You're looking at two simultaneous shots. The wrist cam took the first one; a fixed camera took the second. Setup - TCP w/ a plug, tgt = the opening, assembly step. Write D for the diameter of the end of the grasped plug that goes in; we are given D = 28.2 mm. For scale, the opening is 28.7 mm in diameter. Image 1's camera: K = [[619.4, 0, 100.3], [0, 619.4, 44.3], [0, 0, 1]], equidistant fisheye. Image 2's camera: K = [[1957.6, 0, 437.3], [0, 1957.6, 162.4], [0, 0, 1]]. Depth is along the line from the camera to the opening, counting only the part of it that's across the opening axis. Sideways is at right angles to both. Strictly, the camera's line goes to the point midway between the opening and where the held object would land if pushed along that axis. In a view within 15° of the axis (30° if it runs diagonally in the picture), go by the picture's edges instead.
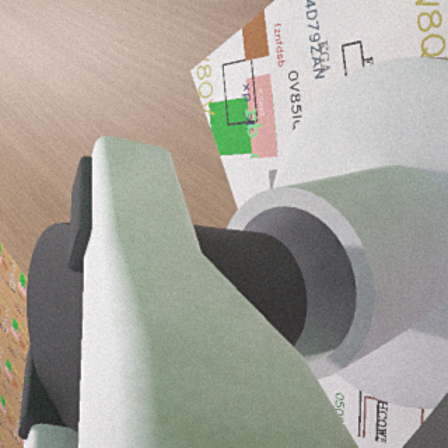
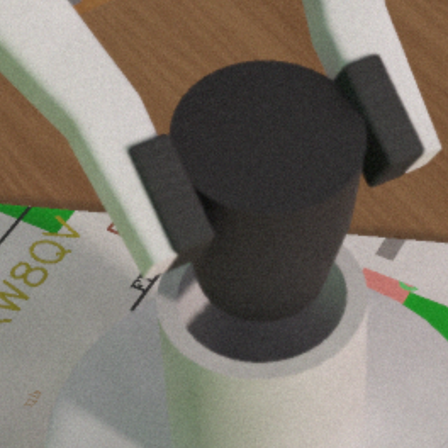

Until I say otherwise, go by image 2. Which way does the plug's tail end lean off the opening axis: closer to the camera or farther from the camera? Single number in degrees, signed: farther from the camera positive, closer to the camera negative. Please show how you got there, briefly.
Leading end at [261, 266]
30 mm back along its center line: [267, 155]
If it were straight, that would be at [255, 140]
The difference has a component of 14.5 px closer to the camera
At about 4.66 px/mm, that's 14.5 / 4.66 = 3.1 mm
Its tail end leans asin(3.1 / 30) = 6° that way, so its leading end points farther from the camera
Answer: -6
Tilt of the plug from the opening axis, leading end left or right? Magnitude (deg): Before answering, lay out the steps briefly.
Leading end at [261, 266]
30 mm back along its center line: [267, 155]
If it were straight, that would be at [255, 140]
The difference has a component of 11.1 px right
At about 6.51 px/mm, that's 11.1 / 6.51 = 1.7 mm
Its tail end leans asin(1.7 / 30) = 3° that way, so its leading end points left
Answer: 3° left
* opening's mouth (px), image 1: [288, 286]
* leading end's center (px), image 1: [260, 296]
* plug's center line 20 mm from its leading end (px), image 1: [158, 315]
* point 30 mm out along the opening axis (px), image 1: [153, 329]
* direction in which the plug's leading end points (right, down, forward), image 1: [0.89, 0.08, 0.45]
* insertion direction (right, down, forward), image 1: [0.83, 0.04, 0.55]
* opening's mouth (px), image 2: [262, 295]
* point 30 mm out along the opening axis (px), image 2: [257, 173]
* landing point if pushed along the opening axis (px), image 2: [262, 295]
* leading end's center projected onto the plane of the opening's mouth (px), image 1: [288, 286]
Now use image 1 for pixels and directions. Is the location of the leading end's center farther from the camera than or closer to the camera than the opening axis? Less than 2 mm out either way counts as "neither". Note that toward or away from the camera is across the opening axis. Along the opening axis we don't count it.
neither
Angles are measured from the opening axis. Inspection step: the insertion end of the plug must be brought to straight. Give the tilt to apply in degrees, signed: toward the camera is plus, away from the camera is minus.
-4°
